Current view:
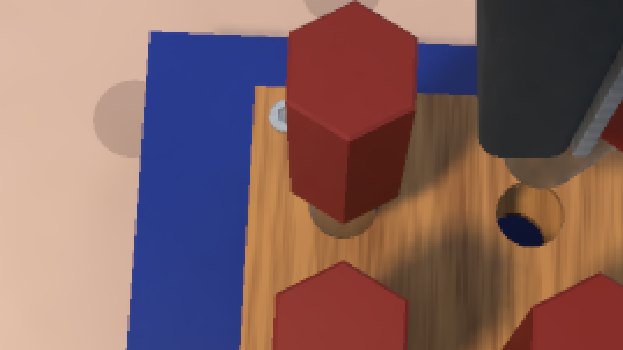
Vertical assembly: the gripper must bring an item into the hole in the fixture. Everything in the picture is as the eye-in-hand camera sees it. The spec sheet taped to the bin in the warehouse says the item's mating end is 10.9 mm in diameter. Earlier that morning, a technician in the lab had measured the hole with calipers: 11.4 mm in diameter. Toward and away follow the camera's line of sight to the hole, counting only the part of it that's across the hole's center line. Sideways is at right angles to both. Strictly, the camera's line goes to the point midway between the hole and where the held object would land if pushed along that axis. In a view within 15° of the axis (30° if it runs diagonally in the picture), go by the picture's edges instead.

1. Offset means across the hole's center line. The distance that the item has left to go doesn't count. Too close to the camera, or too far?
Too close.
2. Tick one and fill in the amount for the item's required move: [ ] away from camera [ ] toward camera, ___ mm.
Away from camera, 6.8 mm
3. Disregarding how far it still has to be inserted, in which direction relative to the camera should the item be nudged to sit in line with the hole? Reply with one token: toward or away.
away
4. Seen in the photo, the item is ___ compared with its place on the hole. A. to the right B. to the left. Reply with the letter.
B
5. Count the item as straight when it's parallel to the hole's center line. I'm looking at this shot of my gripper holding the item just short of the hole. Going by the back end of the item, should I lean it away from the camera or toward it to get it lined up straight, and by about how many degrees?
Away from the camera, 10°
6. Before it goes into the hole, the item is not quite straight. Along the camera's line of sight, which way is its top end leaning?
Toward the camera
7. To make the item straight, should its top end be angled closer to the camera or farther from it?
It should be angled farther from the camera.
